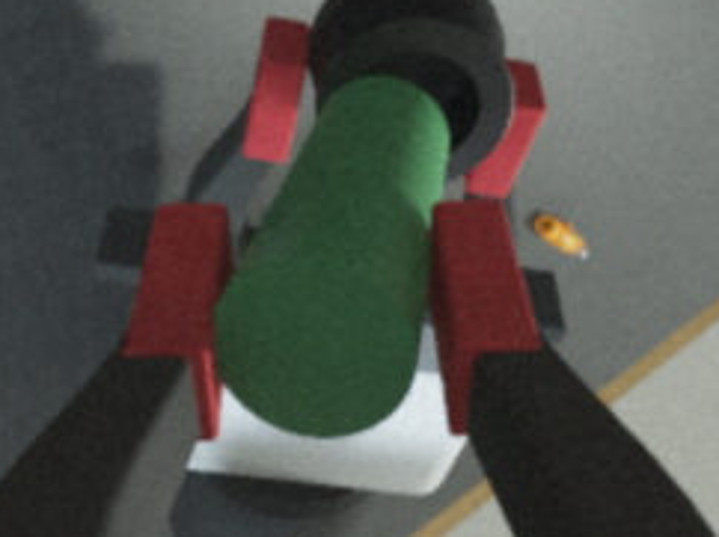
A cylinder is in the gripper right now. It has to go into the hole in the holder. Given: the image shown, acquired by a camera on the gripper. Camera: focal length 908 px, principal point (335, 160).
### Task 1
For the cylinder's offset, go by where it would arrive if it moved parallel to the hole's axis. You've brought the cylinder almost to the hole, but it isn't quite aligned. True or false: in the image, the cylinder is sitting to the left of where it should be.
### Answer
True
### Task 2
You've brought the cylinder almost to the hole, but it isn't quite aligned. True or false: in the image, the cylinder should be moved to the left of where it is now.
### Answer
False
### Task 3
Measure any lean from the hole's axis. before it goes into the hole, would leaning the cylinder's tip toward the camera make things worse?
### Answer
no
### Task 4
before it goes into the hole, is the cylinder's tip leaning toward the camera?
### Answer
no
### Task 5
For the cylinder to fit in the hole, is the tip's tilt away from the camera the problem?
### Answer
Yes
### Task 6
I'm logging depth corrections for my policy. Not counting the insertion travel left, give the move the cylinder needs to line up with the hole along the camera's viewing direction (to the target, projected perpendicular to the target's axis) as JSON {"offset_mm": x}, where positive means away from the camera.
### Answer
{"offset_mm": -1.1}
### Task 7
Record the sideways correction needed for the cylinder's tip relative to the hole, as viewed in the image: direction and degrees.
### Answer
Left, 8°
